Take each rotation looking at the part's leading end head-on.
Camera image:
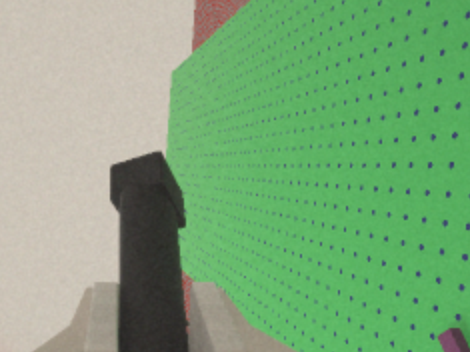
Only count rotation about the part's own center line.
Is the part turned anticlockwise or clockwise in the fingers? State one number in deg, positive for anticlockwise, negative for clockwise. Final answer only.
-24
